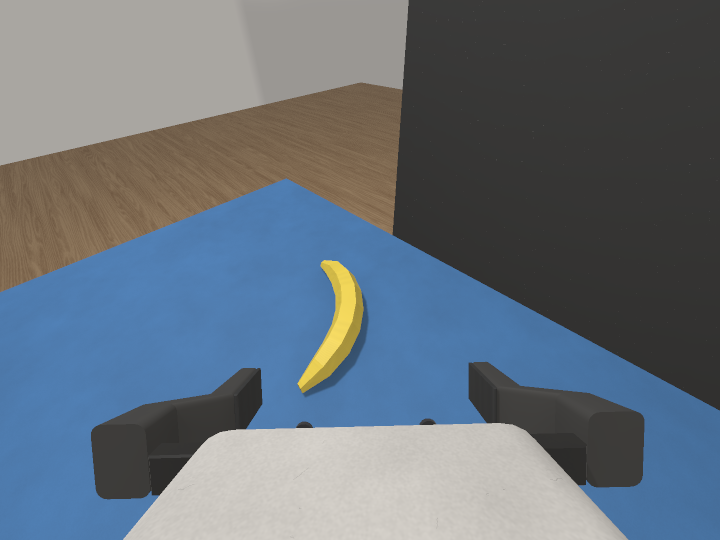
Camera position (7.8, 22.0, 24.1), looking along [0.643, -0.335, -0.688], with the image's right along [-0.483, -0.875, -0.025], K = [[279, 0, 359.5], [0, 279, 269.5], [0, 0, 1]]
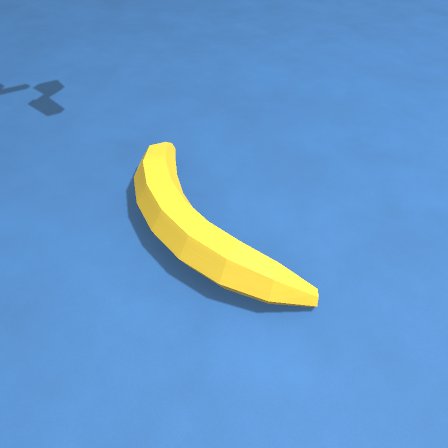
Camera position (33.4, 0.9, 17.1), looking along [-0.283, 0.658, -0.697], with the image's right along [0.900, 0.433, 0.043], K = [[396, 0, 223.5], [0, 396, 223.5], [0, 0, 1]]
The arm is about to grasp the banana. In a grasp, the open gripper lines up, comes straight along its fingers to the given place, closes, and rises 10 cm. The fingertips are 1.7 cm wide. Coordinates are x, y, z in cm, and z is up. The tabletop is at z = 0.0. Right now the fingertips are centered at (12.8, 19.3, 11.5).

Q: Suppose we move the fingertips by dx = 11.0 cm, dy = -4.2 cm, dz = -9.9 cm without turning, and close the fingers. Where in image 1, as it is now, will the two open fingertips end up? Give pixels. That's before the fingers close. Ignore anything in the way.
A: (301, 314) and (395, 311)

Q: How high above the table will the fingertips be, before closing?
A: 1.6 cm

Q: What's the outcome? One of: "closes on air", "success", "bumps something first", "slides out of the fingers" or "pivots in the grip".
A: success

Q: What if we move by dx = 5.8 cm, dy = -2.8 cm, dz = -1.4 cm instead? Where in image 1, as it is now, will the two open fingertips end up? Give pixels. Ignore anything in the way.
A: (287, 298) and (430, 294)

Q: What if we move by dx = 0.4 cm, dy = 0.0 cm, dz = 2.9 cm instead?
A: (239, 345) and (478, 338)

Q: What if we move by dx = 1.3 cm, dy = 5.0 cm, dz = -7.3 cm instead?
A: (206, 460) and (362, 457)

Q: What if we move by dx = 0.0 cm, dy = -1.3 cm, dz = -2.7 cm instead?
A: (298, 396) and (473, 392)

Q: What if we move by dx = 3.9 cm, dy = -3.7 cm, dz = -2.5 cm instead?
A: (312, 324) and (458, 320)

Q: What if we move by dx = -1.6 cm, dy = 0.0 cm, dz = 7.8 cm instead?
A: (189, 296) and (600, 284)

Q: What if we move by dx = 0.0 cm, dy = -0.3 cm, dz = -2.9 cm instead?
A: (281, 406) and (459, 401)

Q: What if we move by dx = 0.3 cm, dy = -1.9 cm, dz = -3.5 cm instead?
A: (308, 392) and (473, 387)
